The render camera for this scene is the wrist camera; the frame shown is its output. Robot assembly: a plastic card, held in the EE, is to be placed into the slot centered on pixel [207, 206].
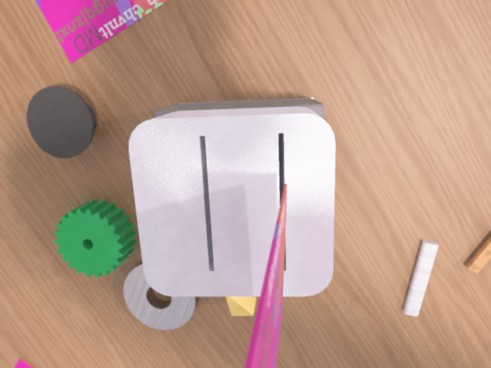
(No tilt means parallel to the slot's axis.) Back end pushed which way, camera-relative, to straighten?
Toward the camera.
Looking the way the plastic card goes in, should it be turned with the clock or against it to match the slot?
Against it
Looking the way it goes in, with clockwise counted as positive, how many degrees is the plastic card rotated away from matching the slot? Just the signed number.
+3
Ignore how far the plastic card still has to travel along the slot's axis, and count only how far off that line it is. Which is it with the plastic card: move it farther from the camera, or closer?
Move it closer to the camera, 8 mm.
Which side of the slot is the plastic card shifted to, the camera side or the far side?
The far side, 8 mm.
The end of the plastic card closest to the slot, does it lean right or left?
It leans right.
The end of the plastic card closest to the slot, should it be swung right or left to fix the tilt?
It should be swung left.
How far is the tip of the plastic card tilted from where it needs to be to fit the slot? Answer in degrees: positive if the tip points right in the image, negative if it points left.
+5°
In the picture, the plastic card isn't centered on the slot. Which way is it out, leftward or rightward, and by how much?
Rightward, 31 mm
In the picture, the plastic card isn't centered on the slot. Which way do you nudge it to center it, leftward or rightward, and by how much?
Leftward, 31 mm
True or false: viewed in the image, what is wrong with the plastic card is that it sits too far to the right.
True
